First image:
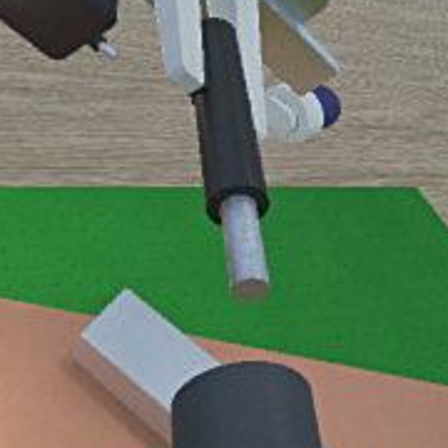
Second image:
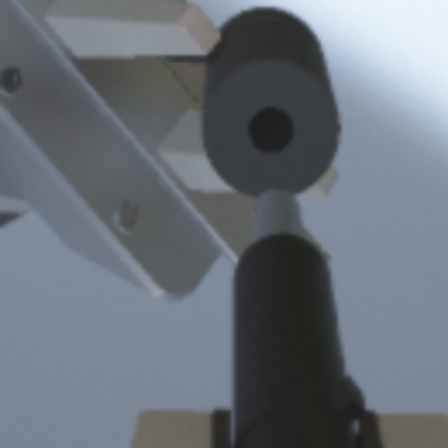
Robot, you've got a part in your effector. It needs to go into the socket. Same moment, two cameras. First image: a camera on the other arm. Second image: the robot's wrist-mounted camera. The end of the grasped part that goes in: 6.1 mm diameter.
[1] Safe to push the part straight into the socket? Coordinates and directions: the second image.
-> No. Move the part 3.8 mm towards the camera. Then guide it straight in.
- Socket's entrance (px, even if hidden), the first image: (241, 398)
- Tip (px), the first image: (250, 289)
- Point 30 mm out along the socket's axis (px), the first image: (220, 212)
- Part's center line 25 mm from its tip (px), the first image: (230, 160)
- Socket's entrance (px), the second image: (271, 130)
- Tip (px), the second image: (276, 212)
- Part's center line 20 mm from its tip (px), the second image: (284, 312)
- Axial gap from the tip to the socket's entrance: 14.2 mm
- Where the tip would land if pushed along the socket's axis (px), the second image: (271, 158)
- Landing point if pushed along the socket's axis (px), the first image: (263, 387)
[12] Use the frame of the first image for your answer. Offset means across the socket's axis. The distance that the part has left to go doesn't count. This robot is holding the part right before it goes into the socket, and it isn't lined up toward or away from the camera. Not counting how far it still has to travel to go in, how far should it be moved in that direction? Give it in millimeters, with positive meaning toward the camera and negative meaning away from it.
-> -2.0 mm
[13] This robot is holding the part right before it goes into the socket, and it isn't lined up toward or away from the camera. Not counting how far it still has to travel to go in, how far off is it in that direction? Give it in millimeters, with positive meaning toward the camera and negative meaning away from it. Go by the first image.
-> +2.0 mm
